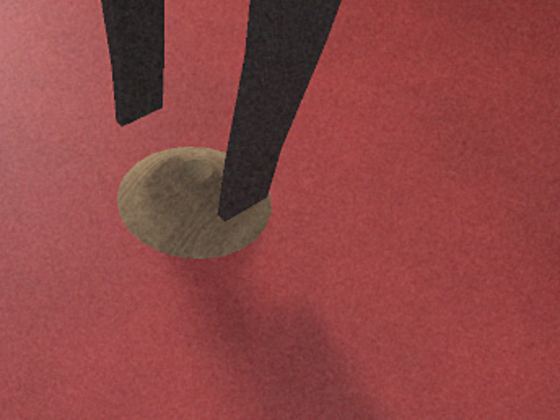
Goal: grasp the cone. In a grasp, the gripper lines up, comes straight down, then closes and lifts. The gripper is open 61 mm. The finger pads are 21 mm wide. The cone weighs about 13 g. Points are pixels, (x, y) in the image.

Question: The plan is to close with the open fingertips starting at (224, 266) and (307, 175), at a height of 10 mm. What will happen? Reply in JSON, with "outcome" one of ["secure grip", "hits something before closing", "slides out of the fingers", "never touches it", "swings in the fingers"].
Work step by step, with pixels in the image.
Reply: Way in: clear.
Between the pads: nothing. They close 4 mm short of it.
Answer: {"outcome": "never touches it"}
